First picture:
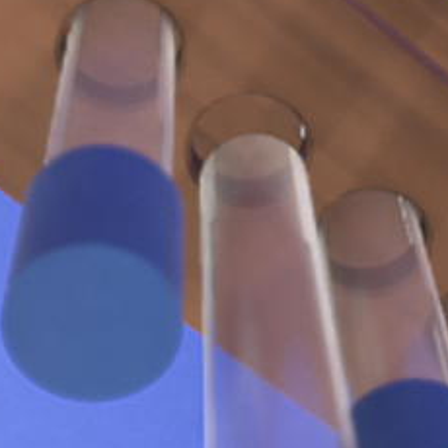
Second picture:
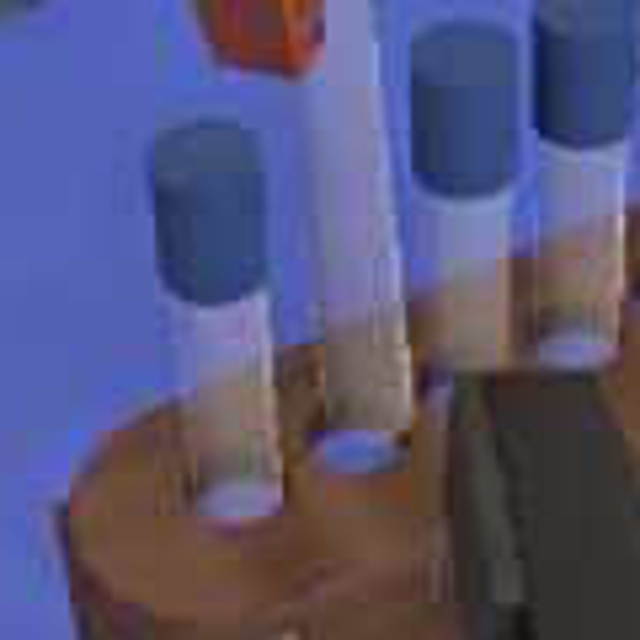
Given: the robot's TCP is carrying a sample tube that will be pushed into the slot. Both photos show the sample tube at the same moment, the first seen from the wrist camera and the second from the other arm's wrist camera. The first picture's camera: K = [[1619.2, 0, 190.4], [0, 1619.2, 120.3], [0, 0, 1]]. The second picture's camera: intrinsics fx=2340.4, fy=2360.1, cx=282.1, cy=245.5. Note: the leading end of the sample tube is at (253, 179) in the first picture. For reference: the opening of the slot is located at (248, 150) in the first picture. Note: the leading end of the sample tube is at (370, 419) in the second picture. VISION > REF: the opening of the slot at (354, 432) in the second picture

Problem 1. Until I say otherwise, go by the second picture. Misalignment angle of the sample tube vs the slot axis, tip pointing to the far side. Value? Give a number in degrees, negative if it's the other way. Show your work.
If it were straight, the sample tube would be seen about 45° from end-on
It's seen about 47° from end-on
Its tail end leans 47 - 45 = 2° to the far side, so its tip points to the near side
So: -2
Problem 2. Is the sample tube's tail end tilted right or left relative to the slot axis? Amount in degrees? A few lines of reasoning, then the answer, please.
Tip at (370, 419)
50 mm back along its center line: (327, 52)
If it were straight, that would be at (352, 56)
The difference has a component of 25.6 px left
At about 10.1 px/mm, that's 25.6 / 10.1 = 2.5 mm
Its tail end leans asin(2.5 / 50) = 3° that way, so its tip points right
So: Left, 3°
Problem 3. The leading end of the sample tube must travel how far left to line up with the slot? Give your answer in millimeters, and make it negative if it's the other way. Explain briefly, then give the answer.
Tip at (370, 419), slot at (354, 432)
Gap along the axis ≈ 2.3 mm
Pushed straight in, it lands at (371, 433)
Its miss has a component of 16.2 px right
Scale that way ≈ 8.82 px/mm
Offset = 16.2 / 8.82 = 1.8 mm
So: 1.8
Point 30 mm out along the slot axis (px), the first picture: (261, 321)
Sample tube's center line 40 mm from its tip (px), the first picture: (275, 409)
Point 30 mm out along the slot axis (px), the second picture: (343, 228)
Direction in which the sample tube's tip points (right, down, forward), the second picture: [0.11, 0.77, 0.63]
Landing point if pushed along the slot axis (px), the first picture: (252, 168)
